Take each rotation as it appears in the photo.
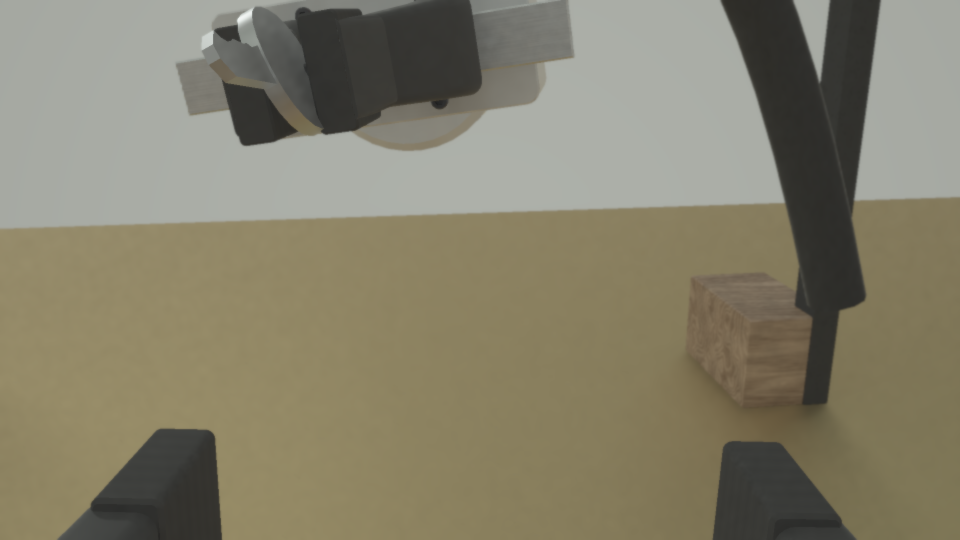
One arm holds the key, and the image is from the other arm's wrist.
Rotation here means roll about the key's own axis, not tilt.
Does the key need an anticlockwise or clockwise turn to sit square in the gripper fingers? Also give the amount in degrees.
19° clockwise
